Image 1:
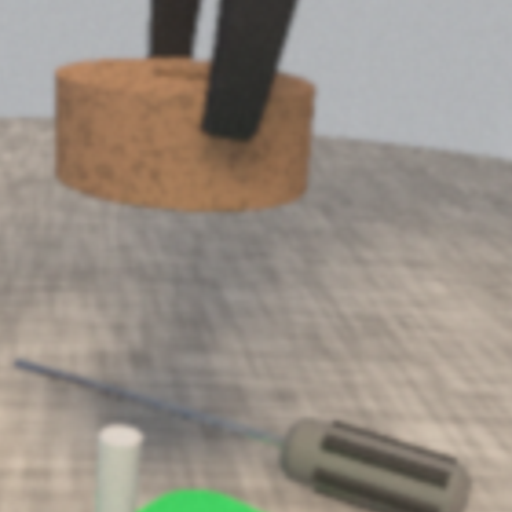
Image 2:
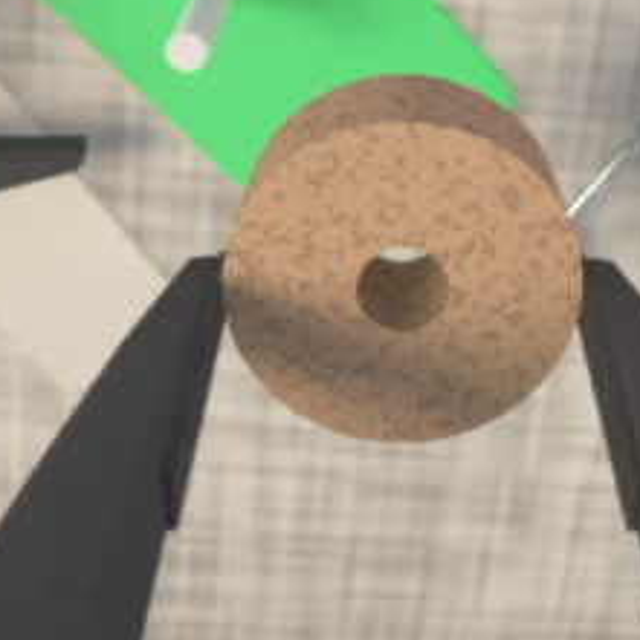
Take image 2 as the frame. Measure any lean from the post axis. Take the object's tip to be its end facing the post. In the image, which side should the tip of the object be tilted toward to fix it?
Left

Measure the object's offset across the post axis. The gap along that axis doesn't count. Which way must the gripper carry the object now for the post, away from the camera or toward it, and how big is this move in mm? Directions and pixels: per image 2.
Toward the camera, 7.9 mm.

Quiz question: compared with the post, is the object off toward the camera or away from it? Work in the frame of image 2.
Away from it

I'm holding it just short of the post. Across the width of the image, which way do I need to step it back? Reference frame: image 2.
To the left.

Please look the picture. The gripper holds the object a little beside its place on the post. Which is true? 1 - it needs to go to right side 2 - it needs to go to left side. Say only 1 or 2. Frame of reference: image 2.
2

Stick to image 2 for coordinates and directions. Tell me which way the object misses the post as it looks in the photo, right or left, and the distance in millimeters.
Right, 36.1 millimeters
